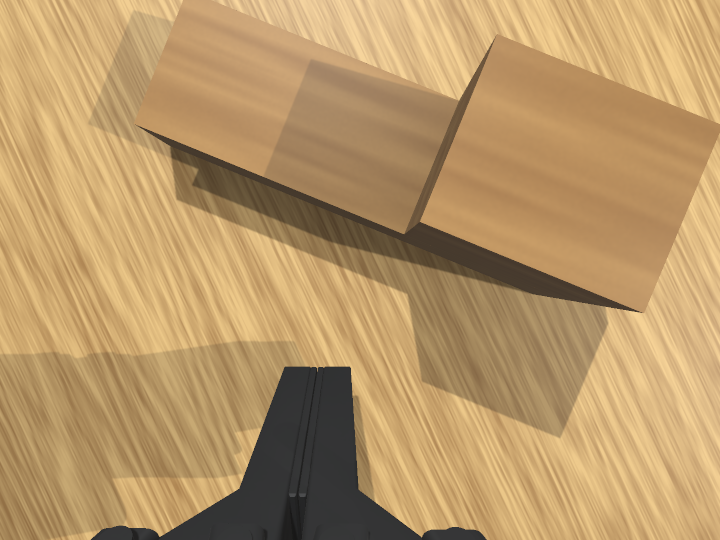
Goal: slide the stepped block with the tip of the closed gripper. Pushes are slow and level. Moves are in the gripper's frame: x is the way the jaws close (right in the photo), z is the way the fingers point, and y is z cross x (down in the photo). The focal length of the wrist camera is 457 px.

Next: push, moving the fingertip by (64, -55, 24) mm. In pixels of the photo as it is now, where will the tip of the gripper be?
(616, 116)

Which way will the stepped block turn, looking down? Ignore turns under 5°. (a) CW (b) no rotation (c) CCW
c

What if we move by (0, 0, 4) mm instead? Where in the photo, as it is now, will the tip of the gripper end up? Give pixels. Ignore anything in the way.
(321, 386)
